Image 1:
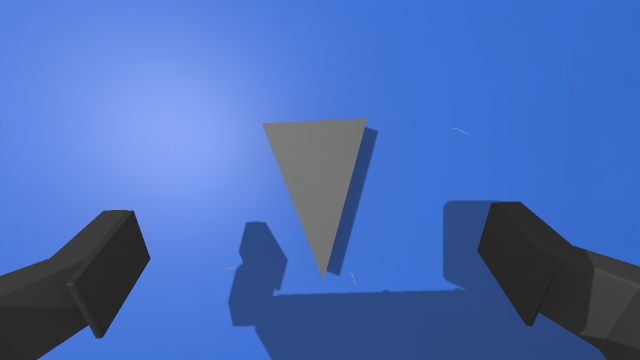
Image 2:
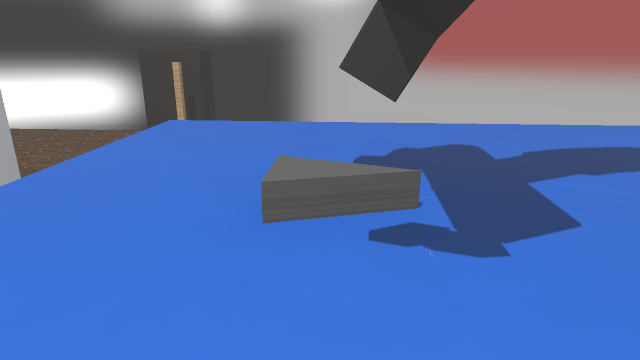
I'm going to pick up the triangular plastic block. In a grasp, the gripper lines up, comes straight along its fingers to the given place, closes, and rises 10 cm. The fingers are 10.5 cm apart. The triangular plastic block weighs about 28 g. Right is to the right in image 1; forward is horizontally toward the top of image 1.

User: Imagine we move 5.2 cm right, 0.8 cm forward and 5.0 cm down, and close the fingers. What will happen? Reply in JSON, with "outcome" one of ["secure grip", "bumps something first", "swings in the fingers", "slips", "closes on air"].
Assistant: {"outcome": "bumps something first"}

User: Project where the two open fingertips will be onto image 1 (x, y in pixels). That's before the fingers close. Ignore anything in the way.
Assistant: (314, 200) and (538, 195)

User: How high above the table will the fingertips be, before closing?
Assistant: 1.1 cm

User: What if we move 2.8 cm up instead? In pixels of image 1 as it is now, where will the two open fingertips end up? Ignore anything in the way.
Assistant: (76, 255) and (547, 243)
